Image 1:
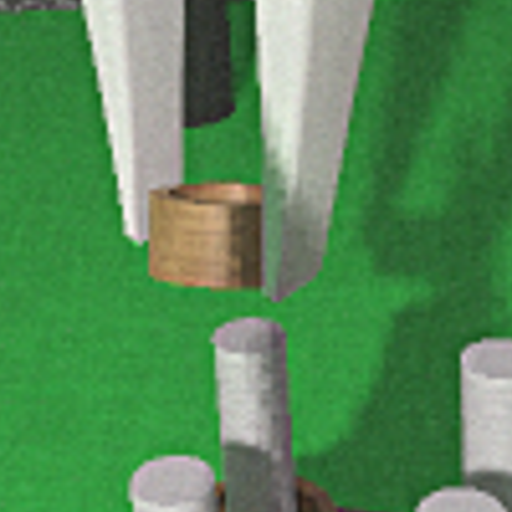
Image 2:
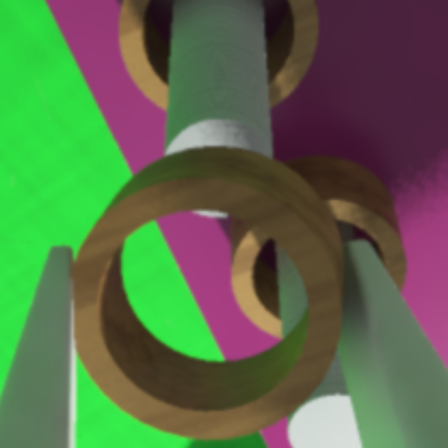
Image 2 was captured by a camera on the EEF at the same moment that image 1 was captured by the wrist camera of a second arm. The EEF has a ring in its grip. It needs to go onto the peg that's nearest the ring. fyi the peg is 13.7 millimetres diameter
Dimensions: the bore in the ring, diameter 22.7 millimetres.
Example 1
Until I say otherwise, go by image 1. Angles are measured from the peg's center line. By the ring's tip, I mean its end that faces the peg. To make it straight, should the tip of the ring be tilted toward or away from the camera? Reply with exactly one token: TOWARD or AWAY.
AWAY
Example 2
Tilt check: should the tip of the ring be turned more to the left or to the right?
right
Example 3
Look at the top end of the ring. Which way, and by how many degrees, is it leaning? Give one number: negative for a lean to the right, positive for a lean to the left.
-5°
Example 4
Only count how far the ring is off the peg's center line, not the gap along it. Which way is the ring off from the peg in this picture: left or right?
left
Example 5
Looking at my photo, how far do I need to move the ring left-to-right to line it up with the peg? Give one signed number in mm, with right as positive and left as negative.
+3.1 mm
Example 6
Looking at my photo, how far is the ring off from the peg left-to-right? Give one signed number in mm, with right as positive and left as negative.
-3.1 mm
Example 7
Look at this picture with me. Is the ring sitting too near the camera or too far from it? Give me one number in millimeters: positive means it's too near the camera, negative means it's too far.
+3.6 mm
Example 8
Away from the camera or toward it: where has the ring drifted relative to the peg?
Toward it
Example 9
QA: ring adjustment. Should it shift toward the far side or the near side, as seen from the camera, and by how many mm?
Far side, 3.6 mm
